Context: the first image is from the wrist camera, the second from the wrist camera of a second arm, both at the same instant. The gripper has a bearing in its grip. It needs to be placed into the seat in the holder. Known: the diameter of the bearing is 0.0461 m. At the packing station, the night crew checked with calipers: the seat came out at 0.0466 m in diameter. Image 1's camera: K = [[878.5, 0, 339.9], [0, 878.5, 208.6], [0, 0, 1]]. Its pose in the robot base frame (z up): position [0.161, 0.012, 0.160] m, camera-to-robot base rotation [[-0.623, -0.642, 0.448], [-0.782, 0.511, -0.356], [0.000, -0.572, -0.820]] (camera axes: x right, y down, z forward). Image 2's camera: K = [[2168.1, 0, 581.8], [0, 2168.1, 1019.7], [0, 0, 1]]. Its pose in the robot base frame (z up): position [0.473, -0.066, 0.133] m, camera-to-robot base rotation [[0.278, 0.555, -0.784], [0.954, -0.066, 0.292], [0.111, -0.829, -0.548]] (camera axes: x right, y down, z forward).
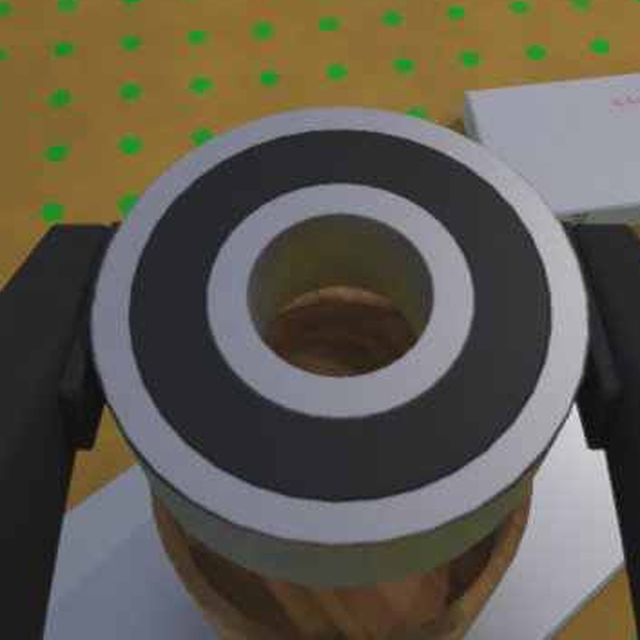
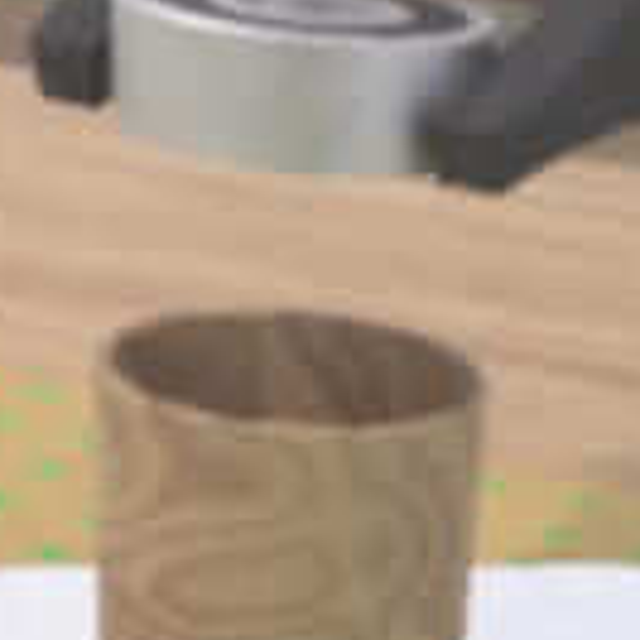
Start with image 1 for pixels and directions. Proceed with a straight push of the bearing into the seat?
Yes. It's lined up and straight, so push it straight in.
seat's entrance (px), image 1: [341, 451]
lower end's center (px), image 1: [340, 358]
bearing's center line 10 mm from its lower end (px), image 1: [340, 313]
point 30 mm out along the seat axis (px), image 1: [341, 353]
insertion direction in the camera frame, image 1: [0.00, 0.57, 0.82]
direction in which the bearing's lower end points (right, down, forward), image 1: [0.00, 0.57, 0.82]
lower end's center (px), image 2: [304, 131]
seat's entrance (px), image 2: [294, 366]
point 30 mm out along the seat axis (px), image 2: [303, 123]
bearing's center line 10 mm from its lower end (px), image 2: [307, 44]
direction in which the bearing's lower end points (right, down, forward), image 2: [-0.11, 0.83, 0.55]
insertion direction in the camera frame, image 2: [-0.11, 0.83, 0.55]
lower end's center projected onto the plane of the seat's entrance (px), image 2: [295, 366]
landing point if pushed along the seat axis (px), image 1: [340, 452]

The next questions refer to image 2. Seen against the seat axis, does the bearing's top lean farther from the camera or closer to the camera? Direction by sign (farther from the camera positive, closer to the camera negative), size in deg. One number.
0

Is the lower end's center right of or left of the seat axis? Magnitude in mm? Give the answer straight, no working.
right, 0.1 mm
